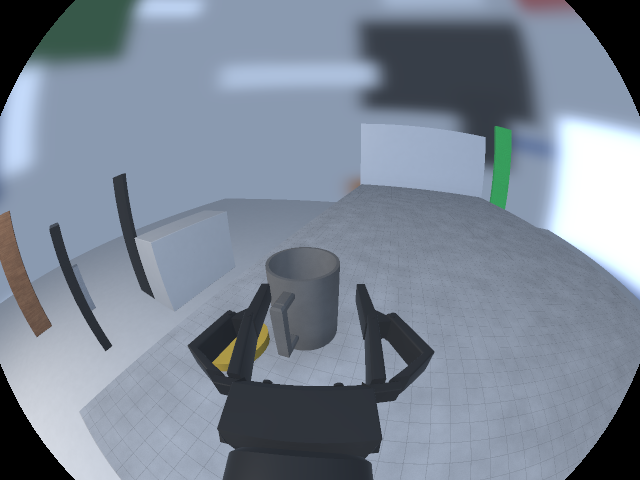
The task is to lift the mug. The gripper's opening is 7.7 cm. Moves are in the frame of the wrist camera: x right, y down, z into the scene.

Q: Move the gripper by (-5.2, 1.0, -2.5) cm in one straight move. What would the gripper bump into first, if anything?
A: Nothing
